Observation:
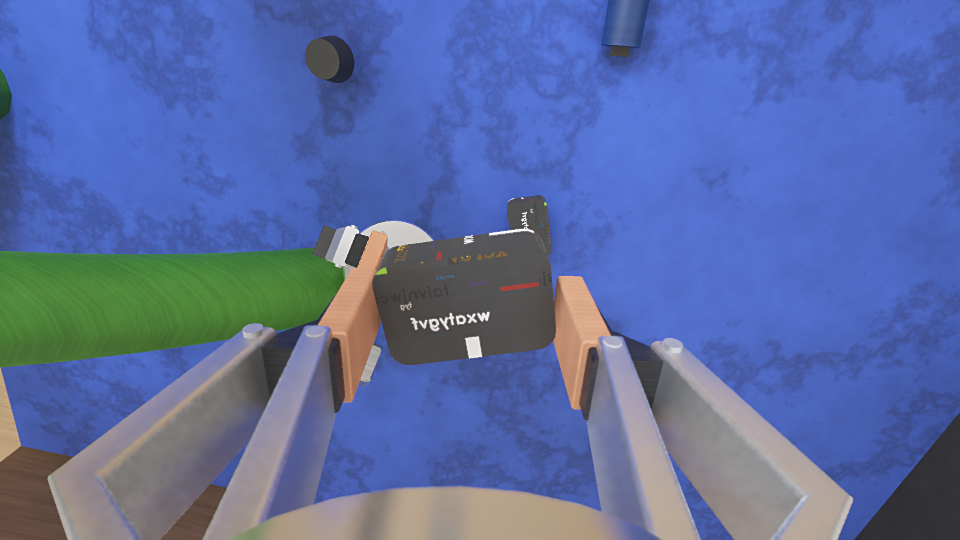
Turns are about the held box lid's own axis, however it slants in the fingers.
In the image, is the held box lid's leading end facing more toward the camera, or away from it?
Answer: Away
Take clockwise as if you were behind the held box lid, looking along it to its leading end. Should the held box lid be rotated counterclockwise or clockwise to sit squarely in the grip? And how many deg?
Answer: Clockwise, 11°
